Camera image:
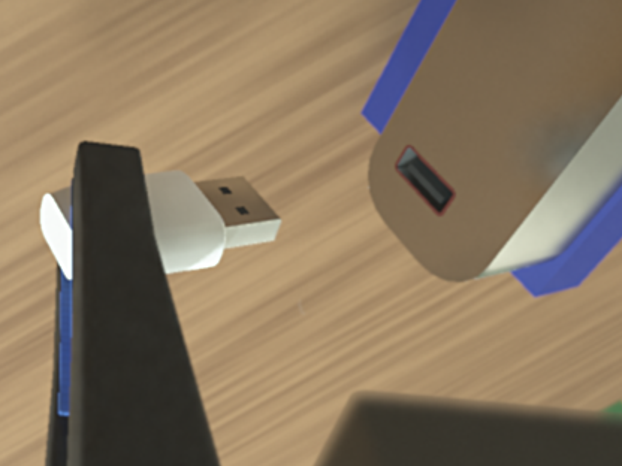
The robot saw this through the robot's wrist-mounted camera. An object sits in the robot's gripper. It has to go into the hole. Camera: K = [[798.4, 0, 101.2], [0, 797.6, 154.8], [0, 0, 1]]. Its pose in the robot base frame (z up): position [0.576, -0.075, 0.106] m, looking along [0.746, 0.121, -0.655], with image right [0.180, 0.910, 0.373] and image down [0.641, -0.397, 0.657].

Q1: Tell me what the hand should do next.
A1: Turn the object 6.2° clockwise, as seen from its back end. Move the object 1 mm to the near side. Then push it straight in.
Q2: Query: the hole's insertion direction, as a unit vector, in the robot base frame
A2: [0.41, 0.91, 0.00]
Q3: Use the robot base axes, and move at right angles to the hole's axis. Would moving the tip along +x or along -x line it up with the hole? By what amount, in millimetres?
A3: -x, 1 mm
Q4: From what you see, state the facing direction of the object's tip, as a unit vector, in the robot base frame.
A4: [0.42, 0.91, 0.00]
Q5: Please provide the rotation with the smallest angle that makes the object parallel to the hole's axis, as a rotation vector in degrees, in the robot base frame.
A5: [0, 0, 1]
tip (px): (258, 207)
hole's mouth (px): (424, 179)
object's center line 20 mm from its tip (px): (153, 222)
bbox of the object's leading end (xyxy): [236, 174, 283, 241]
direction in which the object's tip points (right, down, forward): [0.90, -0.09, 0.42]
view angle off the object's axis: 54.3°
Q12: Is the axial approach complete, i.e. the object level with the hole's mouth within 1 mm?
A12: no
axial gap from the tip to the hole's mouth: 36 mm
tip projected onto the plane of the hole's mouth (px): (419, 182)
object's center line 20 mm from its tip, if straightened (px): (152, 223)
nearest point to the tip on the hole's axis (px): (262, 204)
